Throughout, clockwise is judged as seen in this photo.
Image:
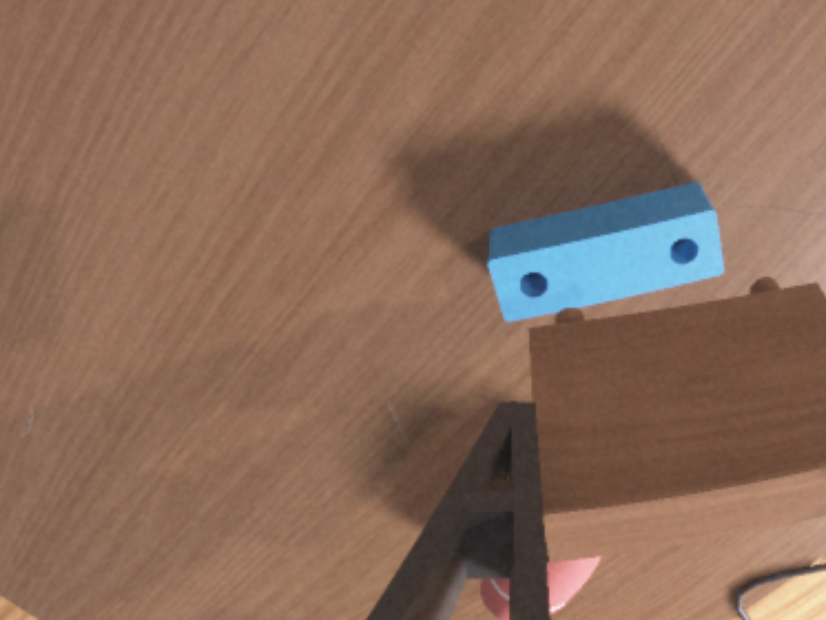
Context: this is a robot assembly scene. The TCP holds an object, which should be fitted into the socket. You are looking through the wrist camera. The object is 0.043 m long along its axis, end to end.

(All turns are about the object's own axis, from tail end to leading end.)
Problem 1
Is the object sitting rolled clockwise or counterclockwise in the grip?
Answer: counterclockwise
